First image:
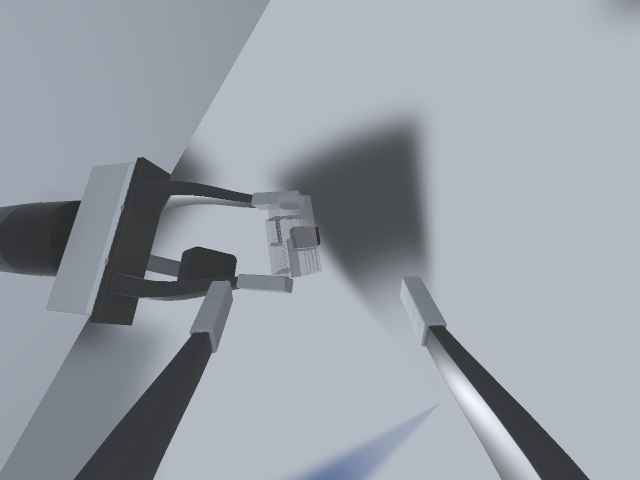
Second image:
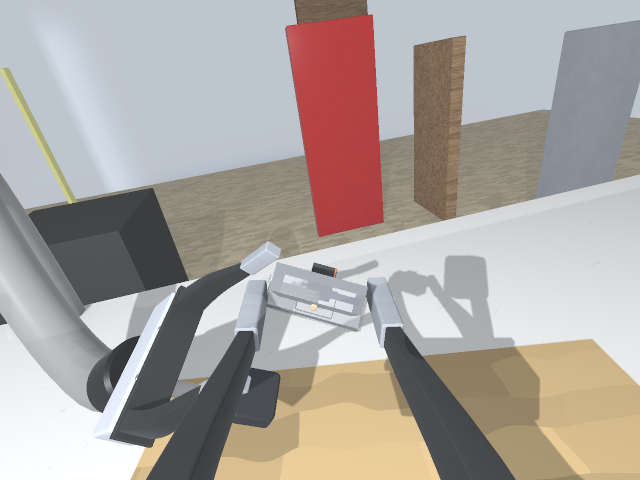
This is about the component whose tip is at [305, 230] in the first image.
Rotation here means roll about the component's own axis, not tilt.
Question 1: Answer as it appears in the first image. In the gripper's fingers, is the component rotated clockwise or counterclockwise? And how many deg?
Counterclockwise, 17 degrees
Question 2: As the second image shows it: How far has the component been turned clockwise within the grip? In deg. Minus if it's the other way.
17
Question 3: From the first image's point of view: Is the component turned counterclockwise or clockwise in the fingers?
Counterclockwise
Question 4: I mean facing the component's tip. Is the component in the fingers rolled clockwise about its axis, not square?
No
